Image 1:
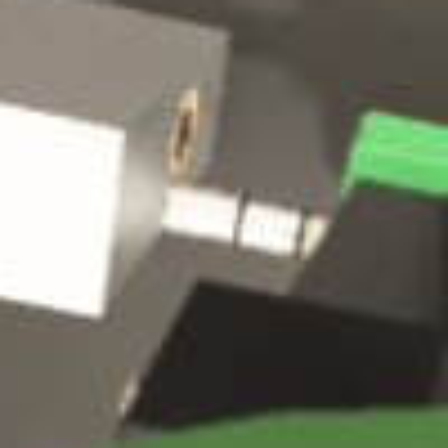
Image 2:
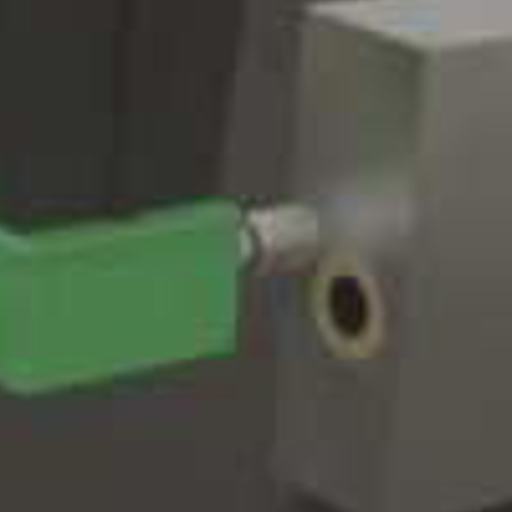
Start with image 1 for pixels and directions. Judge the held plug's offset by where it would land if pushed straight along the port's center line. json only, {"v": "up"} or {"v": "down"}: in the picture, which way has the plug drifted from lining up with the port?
{"v": "down"}
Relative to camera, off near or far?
Near
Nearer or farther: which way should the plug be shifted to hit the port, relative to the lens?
Farther
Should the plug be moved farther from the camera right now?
Yes
